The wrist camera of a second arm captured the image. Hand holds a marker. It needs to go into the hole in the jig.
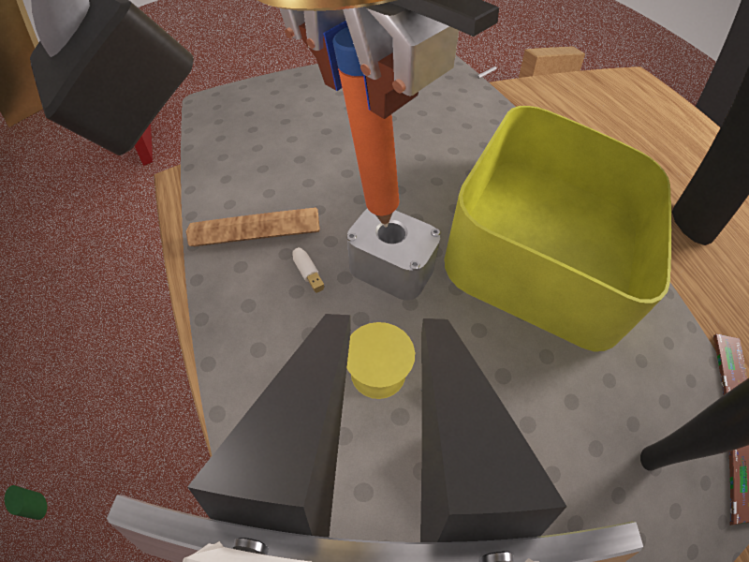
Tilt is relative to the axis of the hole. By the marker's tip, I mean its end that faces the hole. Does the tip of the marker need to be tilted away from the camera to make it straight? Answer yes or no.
no

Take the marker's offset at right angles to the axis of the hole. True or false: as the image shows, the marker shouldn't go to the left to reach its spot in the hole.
True

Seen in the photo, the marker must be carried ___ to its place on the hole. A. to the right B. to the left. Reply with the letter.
A

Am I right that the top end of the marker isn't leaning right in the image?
Yes

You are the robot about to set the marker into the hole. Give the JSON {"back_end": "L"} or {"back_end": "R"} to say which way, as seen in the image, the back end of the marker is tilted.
{"back_end": "L"}

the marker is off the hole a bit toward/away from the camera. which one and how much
toward, 16 mm

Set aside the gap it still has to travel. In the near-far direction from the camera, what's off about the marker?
It's too near the camera.
